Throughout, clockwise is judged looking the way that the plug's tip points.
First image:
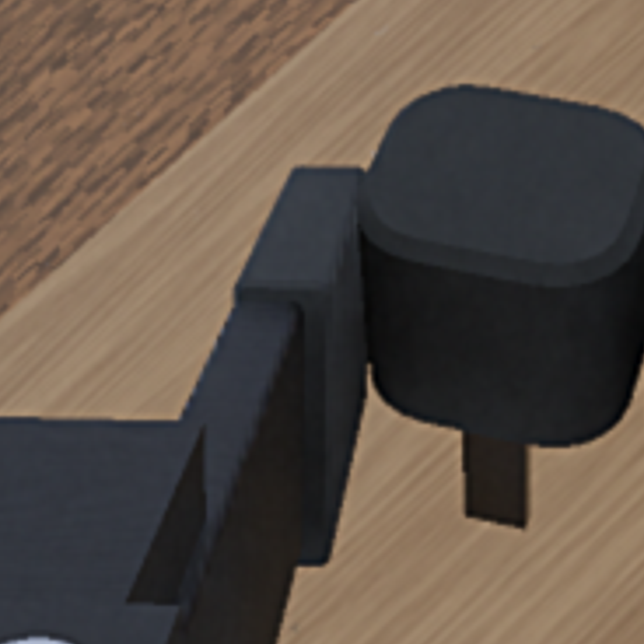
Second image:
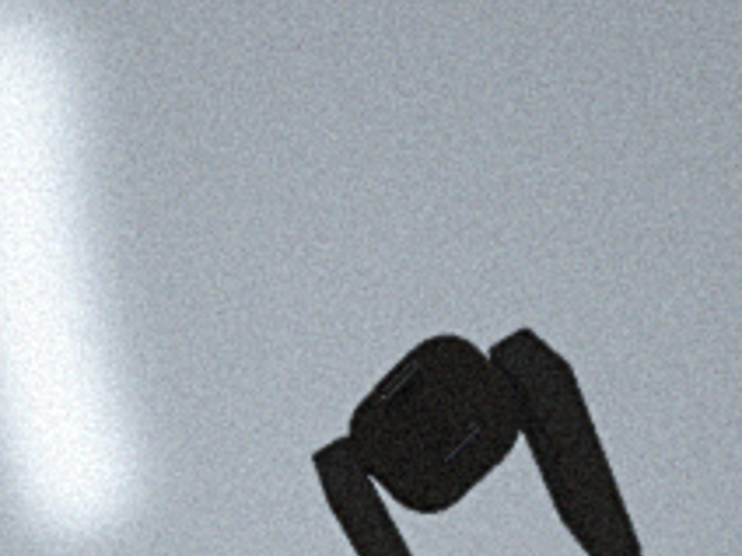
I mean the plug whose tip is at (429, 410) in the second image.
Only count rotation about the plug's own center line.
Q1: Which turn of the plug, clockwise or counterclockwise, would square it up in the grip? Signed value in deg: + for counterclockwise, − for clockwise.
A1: 14.6
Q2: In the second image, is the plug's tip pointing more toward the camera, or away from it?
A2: toward
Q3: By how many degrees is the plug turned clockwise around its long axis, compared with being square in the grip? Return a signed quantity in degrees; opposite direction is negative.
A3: 14.6
